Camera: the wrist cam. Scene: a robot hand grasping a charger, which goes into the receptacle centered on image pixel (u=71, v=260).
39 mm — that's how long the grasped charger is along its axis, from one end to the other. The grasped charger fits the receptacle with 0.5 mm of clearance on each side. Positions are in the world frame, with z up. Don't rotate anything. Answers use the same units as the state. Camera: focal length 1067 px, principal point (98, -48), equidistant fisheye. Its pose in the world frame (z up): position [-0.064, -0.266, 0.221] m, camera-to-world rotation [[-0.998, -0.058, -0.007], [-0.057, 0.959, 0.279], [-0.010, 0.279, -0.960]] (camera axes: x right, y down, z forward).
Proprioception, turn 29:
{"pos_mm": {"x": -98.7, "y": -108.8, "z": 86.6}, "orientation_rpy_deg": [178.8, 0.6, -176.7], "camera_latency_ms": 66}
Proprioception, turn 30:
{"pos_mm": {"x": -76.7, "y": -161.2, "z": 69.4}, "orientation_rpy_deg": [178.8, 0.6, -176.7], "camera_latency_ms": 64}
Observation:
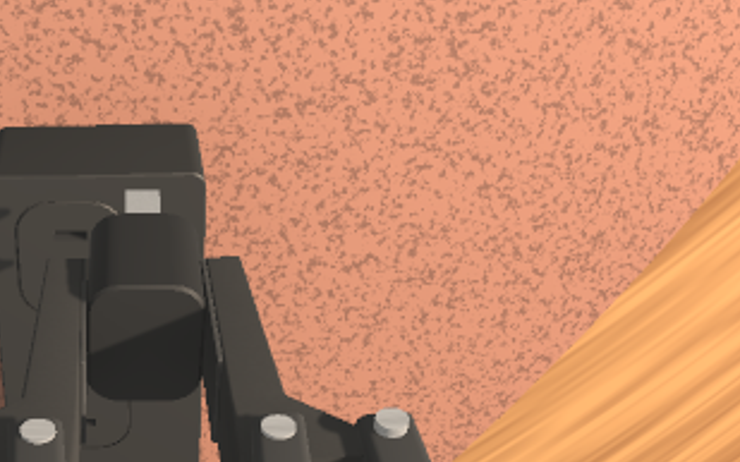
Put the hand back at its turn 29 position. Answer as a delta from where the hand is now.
{"x": -22.0, "y": 52.4, "z": 17.2}
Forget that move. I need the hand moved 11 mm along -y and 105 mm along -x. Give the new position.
{"x": -181.7, "y": -172.2, "z": 69.4}
